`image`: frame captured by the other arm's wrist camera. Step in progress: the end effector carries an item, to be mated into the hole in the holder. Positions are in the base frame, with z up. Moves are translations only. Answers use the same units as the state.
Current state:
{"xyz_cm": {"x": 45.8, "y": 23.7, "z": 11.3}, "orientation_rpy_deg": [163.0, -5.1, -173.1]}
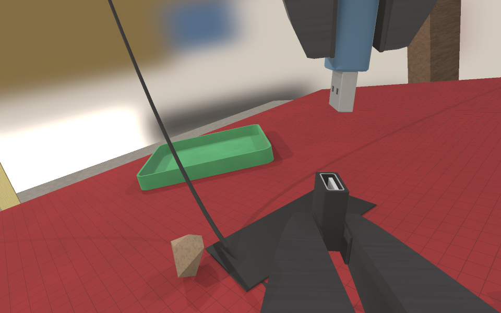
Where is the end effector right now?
{"x": 45.8, "y": 23.7, "z": 11.3}
